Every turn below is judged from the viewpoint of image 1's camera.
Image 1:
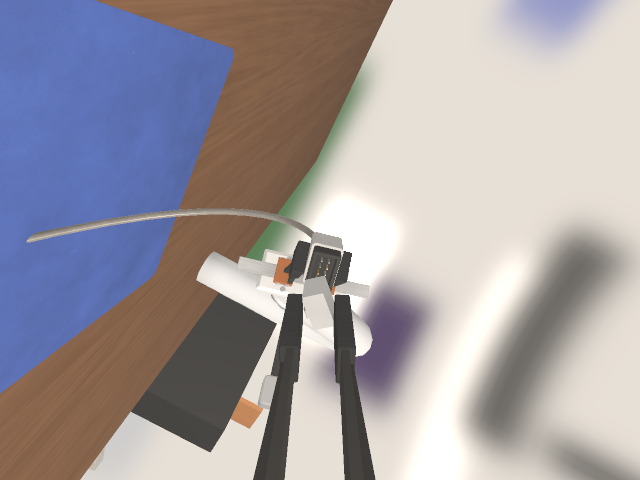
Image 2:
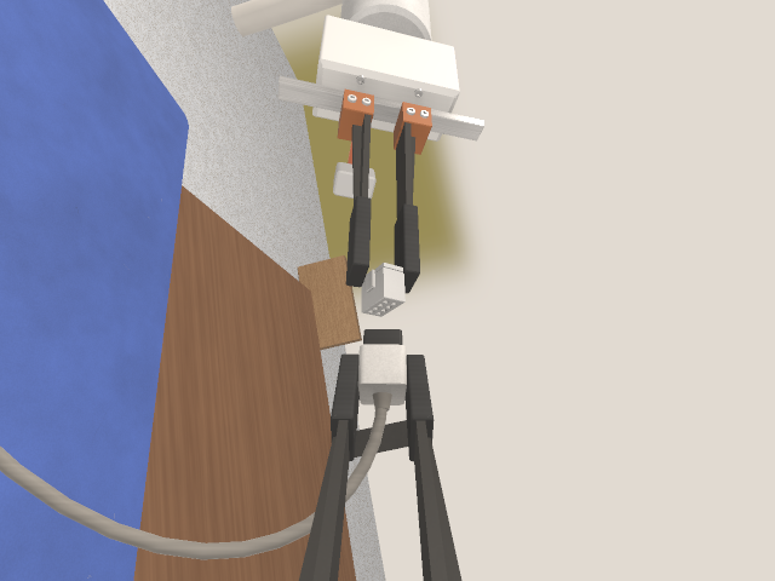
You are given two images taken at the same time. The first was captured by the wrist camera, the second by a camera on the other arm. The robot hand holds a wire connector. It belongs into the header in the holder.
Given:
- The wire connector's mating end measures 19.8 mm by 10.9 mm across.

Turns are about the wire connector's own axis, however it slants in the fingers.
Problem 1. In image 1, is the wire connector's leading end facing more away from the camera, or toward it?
Away
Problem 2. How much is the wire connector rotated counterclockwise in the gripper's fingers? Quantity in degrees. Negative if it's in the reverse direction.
18
